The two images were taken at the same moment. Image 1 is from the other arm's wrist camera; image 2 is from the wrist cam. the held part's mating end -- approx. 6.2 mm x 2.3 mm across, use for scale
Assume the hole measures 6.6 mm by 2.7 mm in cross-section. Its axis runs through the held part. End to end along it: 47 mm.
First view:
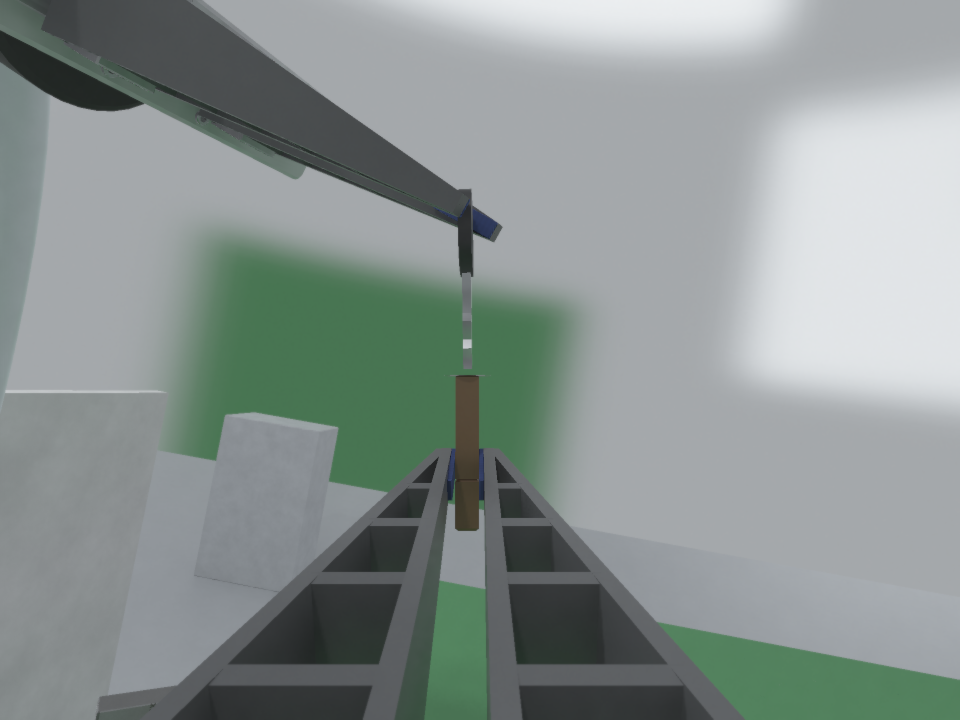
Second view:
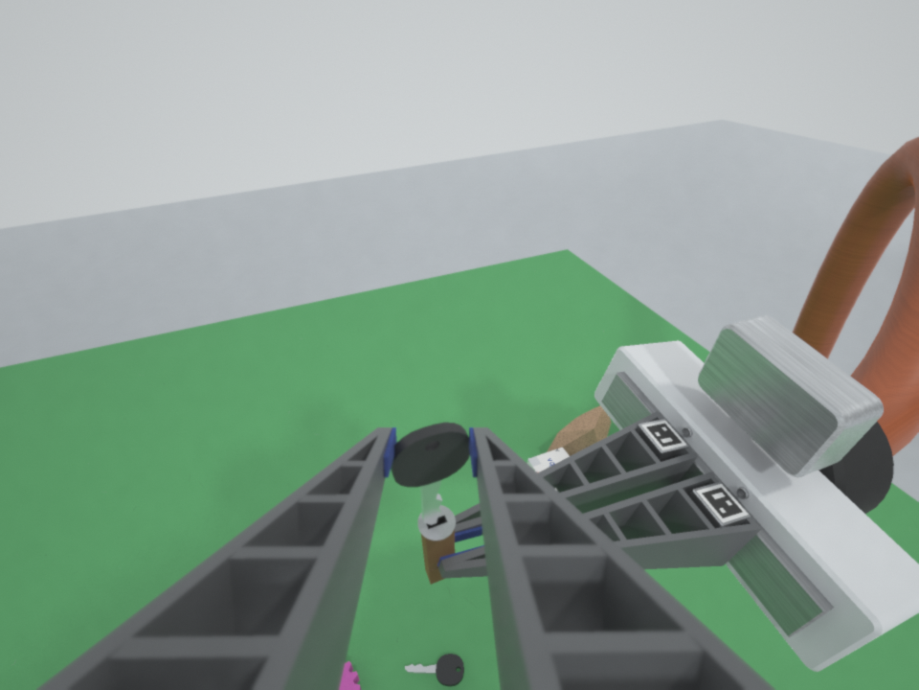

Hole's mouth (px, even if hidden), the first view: x=467, y=375
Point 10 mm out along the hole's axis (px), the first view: x=467, y=337

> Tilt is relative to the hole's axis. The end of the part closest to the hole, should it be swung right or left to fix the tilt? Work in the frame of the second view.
It should be swung right.

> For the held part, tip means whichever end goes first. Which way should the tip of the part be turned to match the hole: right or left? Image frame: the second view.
Right

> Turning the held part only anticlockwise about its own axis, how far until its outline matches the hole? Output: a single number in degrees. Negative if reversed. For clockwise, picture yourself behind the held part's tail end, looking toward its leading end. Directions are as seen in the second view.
1
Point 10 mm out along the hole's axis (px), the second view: x=435, y=506
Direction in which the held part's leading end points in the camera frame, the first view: [0.01, 1.00, -0.04]

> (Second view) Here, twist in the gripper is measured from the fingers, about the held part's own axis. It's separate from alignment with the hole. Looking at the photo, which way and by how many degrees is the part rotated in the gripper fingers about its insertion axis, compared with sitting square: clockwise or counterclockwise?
counterclockwise, 20°

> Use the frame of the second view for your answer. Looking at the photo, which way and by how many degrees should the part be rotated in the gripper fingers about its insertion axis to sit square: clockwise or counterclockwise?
clockwise, 20°
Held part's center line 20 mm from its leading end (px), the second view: x=431, y=487
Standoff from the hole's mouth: 0.0018 m
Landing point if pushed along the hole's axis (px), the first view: x=467, y=376
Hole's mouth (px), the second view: x=436, y=522
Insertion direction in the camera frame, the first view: [0.00, 1.00, -0.06]
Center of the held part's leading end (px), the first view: x=467, y=369
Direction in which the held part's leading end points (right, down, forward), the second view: [-0.02, 0.73, 0.68]
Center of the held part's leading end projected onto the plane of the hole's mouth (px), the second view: x=432, y=523

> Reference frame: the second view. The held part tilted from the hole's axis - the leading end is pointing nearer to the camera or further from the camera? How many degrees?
0°
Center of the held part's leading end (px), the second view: x=432, y=520
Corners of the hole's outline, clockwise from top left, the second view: x=425, y=522, x=444, y=515, x=447, y=522, x=428, y=529
